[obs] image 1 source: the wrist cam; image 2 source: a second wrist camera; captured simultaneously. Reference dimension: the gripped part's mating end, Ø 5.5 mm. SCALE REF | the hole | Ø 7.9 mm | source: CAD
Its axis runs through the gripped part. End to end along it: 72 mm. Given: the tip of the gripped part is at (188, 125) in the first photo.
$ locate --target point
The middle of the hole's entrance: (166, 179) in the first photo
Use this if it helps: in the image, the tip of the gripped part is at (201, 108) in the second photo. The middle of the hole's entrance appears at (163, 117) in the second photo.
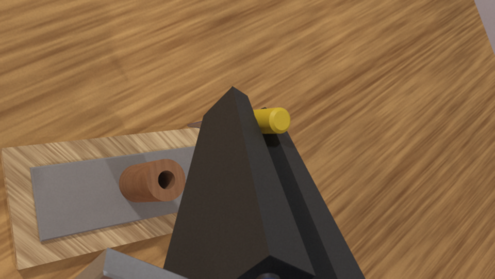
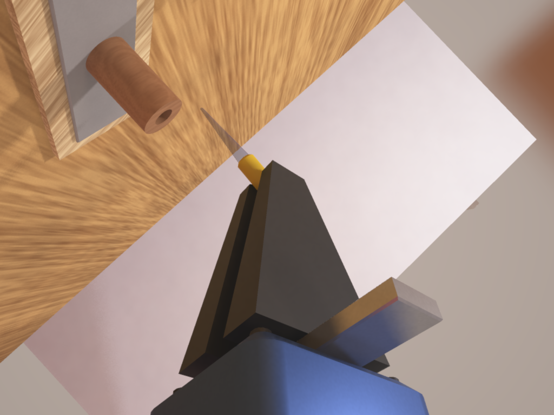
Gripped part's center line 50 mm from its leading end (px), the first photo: (246, 122)
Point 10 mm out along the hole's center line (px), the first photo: (177, 178)
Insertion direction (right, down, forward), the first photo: [-0.57, 0.12, 0.81]
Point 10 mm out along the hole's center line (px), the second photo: (182, 136)
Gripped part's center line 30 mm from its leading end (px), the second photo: (245, 161)
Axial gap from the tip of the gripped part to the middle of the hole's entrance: 0 mm
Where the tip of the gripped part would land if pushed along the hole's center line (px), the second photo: (200, 108)
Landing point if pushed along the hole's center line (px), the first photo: (188, 125)

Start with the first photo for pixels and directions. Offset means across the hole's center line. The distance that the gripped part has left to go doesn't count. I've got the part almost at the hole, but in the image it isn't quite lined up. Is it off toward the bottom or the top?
top

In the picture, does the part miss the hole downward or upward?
It misses upward in the picture.

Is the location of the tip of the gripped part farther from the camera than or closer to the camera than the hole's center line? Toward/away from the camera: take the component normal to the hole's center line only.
Farther

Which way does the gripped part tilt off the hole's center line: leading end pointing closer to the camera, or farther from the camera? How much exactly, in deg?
Farther, 6°

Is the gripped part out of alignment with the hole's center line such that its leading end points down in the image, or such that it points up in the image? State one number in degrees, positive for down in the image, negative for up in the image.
-6

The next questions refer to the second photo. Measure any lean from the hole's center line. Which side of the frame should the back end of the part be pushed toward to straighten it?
Right
